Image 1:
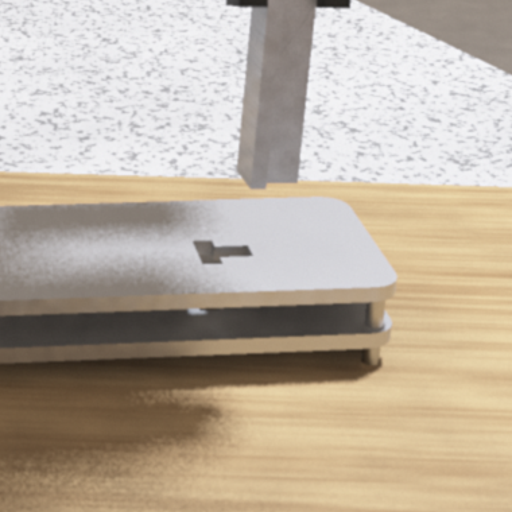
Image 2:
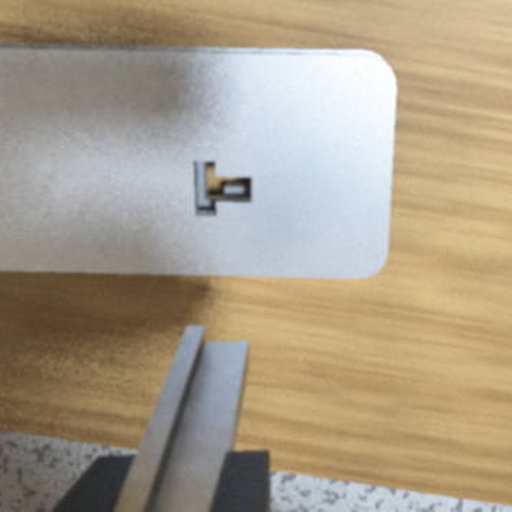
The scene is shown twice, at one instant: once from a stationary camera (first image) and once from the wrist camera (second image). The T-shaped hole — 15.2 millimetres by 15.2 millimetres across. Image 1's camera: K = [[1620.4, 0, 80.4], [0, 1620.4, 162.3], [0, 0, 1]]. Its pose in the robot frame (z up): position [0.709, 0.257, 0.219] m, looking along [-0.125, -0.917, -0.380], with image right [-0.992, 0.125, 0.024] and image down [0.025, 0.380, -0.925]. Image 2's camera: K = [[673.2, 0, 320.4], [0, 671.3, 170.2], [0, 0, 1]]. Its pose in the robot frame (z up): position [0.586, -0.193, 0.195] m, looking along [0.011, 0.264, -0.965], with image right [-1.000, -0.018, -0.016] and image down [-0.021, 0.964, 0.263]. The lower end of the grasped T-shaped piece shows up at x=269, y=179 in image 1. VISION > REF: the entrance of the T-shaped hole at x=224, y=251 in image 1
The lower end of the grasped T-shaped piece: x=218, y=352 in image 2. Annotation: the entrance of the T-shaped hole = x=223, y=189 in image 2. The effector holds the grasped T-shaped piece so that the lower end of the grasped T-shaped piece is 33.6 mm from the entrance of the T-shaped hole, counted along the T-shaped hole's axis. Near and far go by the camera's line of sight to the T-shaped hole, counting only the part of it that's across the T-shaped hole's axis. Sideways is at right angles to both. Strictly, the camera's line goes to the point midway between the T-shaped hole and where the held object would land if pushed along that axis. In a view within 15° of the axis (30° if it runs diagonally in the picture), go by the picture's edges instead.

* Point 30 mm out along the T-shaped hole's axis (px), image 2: x=201, y=228
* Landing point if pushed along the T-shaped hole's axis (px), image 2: x=238, y=288

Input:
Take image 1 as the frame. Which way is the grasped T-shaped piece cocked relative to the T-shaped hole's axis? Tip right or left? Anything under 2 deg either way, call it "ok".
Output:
ok
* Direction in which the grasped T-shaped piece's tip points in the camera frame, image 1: [-0.06, 0.94, 0.32]
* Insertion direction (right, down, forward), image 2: [0.02, -0.26, 0.96]

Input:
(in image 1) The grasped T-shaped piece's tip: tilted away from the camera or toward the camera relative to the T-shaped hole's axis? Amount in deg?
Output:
Toward, 4 deg

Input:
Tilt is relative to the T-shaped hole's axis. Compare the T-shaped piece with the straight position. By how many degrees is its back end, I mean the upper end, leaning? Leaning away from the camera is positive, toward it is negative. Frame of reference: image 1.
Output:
+4°
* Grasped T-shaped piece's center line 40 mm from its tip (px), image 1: x=284, y=26

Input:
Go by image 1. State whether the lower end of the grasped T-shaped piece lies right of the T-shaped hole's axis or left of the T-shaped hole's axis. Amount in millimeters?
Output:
Right, 10.5 mm

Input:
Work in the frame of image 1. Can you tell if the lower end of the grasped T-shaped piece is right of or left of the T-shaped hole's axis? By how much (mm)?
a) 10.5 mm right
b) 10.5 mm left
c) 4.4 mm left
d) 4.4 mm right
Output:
a

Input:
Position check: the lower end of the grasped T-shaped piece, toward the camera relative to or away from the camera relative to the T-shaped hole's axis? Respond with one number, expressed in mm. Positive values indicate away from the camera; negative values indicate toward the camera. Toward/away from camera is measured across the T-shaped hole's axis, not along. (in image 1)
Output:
-26.6
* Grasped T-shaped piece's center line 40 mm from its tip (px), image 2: x=189, y=465
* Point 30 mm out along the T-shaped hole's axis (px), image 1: x=230, y=151
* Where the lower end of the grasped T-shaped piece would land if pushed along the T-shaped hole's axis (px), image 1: x=260, y=297

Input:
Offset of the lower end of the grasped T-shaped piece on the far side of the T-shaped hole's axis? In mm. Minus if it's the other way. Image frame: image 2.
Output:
25.1

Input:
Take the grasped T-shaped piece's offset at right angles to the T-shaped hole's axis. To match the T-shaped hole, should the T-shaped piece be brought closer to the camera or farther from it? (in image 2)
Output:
Closer
